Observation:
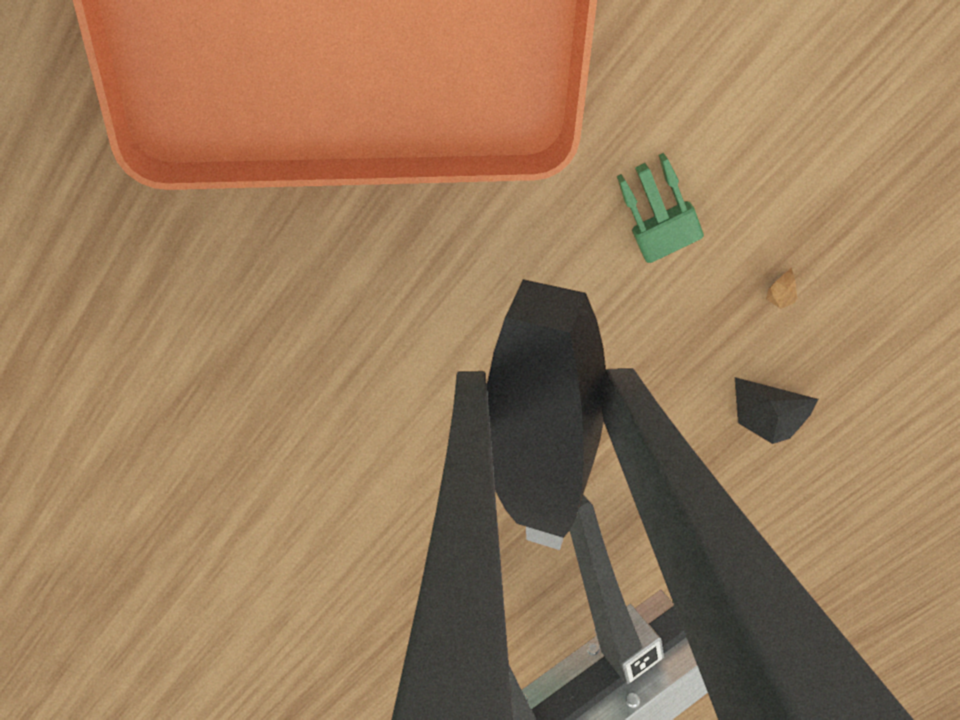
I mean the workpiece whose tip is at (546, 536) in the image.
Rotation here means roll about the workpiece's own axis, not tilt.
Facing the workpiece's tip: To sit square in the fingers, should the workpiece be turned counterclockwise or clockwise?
Clockwise
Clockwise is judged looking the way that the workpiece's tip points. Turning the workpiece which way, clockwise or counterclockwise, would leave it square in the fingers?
Counterclockwise
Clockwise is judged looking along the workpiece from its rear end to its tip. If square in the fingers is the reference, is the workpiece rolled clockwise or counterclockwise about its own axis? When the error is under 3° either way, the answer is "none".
Clockwise
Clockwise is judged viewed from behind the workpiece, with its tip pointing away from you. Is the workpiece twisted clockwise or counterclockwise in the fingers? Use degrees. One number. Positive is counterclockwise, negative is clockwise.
-22
